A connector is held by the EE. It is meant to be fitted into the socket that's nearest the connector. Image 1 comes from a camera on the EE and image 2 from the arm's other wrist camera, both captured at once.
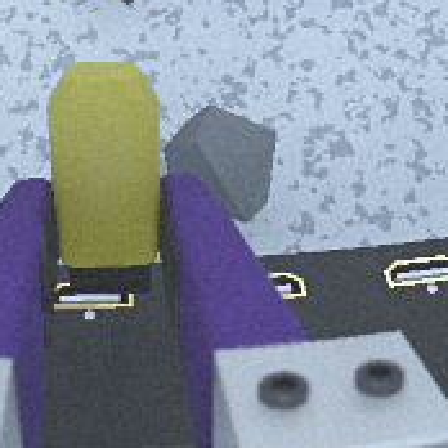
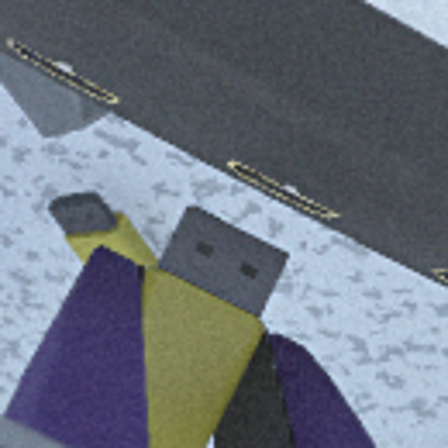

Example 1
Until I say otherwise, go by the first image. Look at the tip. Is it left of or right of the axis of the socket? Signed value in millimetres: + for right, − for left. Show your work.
Tip at [110, 285], socket at [89, 295]
Gap along the axis ≈ 7.9 mm
Pushed straight in, it lands at [111, 313]
Its miss has a component of 20.6 px right
Scale that way ≈ 5.45 px/mm
Offset = 20.6 / 5.45 = 3.8 mm
Answer: 3.8

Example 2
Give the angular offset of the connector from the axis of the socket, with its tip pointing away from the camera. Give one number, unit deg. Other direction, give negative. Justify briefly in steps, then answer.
If it were straight, the connector would be seen about 42° from end-on
It's seen about 42° from end-on
Its back end leans 42 - 42 = 0°
Answer: 0

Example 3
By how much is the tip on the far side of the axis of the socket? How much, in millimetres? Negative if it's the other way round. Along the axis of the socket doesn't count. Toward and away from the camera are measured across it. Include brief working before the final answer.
The first image: tip at [110, 285], socket at [89, 295]
The second image: tip at [237, 229], socket at [280, 190]
Let g be the gap along the axis, d the offset away from the first image's camera, and s the offset to the right in the first image
s ≈ 3.8 mm
In the first image it looks 1.4 mm out along the axis: 0.66 g + 0.75 d - 0.01 s = 1.4
In the second image it looks 6.7 mm out along the axis: 0.98 g + 0.18 d - 0.04 s = 6.7
Solving: g = 7.9 mm, d = -5.1 mm
Answer: -5.1
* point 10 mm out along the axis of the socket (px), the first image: [87, 259]
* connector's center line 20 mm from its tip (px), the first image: [106, 204]
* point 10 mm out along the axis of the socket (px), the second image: [247, 258]
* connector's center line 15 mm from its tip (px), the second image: [184, 337]
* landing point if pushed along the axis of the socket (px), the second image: [264, 173]

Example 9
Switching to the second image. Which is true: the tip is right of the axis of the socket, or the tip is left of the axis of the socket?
left
